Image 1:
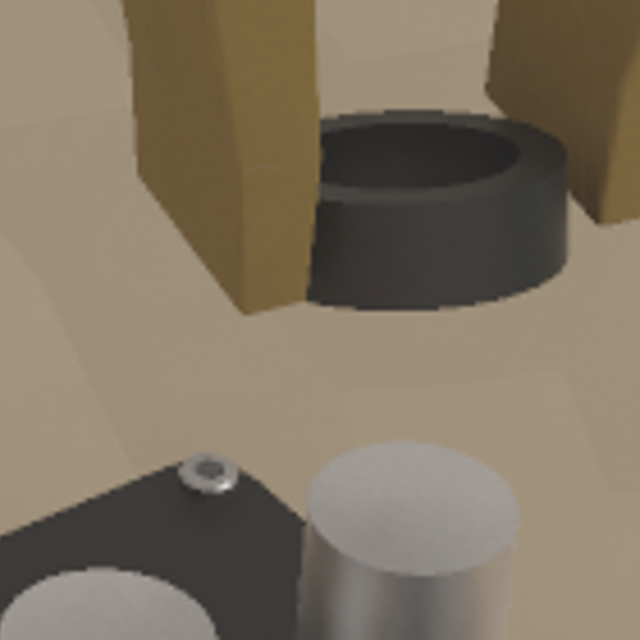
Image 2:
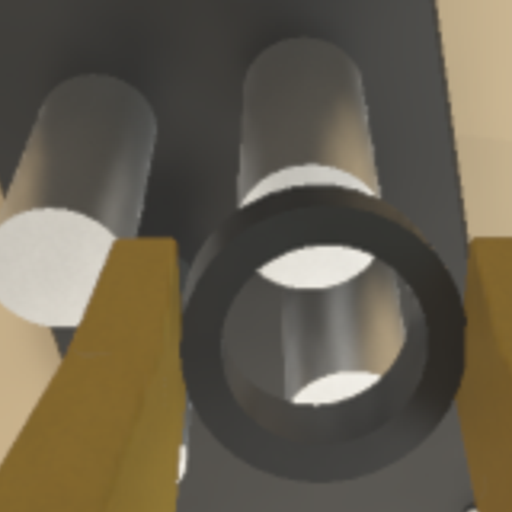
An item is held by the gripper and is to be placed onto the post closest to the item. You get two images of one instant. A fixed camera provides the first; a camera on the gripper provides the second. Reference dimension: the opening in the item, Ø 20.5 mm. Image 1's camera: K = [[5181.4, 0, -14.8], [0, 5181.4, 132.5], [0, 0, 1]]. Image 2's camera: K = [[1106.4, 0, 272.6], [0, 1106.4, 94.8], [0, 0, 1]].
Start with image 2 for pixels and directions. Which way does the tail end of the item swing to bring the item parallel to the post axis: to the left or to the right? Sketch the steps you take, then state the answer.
Leading end at [315, 313]
10 mm back along its center line: [325, 348]
If it were straight, that would be at [318, 377]
The difference has a component of 7.9 px to the right
At about 10.14 px/mm, that's 7.9 / 10.14 = 0.8 mm
Its tail end leans asin(0.8 / 10) = 5° that way, so its leading end points to the left
=> left
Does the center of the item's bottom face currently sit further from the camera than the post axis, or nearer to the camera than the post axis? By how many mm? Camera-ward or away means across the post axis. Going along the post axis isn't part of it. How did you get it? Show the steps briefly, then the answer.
Image 2: leading end at [315, 313], post at [310, 228]
Image 1: leading end at [404, 261], post at [413, 507]
Let g be the gap along the axis, d the offset away from image 2's camera, and s the offset to the right in image 2
s ≈ 0.1 mm
In image 2 it looks 9.0 mm out along the axis: 0.56 g + 0.83 d = 9.0
In image 1 it looks 21.4 mm out along the axis: 0.78 g - 0.51 d + 0.36 s = 21.4
Solving: g = 23.9 mm, d = -5.3 mm
=> 5.3 mm nearer
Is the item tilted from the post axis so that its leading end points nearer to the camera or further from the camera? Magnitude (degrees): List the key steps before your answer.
If it were straight, the item would be seen about 38° from end-on
It's seen about 20° from end-on
Its tail end leans 38 - 20 = 18° nearer to the camera, so its leading end points further from the camera
=> 18° further
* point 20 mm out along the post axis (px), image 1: [431, 329]
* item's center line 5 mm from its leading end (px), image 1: [403, 206]
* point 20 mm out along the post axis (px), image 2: [315, 329]
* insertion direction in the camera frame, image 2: [0.00, -0.46, 0.89]
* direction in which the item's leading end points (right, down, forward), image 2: [-0.06, -0.15, 0.99]
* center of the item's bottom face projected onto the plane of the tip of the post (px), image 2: [309, 194]
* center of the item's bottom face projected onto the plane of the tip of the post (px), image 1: [384, 473]
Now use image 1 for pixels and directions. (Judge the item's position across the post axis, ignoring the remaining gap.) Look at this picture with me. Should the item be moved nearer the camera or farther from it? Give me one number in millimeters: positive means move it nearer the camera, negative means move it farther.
+4.4 mm
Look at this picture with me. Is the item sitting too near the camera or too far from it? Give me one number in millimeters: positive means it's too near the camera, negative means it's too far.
-4.4 mm
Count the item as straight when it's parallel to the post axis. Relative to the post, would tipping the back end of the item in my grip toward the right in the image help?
Yes
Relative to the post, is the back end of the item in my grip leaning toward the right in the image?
No
